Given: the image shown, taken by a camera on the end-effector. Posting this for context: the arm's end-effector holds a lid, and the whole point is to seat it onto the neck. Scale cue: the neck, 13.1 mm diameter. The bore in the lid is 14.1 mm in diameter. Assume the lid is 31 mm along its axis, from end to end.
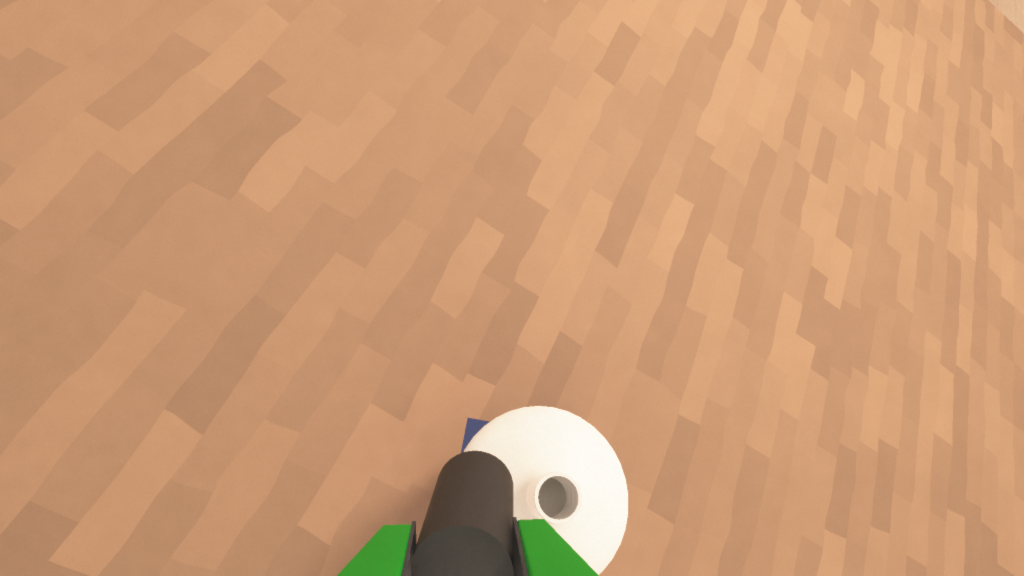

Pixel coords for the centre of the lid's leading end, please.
(475, 487)

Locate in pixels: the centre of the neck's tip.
(558, 497)

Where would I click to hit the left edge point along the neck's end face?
(533, 497)

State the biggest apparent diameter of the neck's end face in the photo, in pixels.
54

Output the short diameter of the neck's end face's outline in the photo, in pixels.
49

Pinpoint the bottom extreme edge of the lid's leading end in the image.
(475, 524)

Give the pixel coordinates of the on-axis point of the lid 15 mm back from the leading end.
(469, 523)

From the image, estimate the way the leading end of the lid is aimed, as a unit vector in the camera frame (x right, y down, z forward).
[0.00, -0.09, 1.00]

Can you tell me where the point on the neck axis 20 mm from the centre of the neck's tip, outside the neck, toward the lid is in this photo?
(572, 498)

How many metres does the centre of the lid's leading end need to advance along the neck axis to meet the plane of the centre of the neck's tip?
Can't tell exactly from nearly end-on: about 0.0140 to 0.0300 m. A look from the side would help.

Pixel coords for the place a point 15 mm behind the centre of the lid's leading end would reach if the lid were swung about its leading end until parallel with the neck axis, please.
(476, 486)

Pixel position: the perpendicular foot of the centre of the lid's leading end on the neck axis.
(574, 498)

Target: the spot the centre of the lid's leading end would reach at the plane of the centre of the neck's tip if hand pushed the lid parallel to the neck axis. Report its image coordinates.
(473, 487)

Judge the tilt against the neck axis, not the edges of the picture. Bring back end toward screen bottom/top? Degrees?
Toward screen top, 26.0°

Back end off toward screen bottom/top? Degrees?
Toward screen bottom, 26.0°

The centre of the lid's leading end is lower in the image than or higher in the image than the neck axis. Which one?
Higher

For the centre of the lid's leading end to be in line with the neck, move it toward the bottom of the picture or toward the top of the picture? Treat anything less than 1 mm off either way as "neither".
Down

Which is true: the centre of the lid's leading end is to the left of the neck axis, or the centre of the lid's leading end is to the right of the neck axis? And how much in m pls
0.0223 m left

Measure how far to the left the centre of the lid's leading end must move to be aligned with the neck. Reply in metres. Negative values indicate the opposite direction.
-0.0223

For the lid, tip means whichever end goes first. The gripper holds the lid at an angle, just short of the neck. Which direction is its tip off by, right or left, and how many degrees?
Right, 4.5 degrees
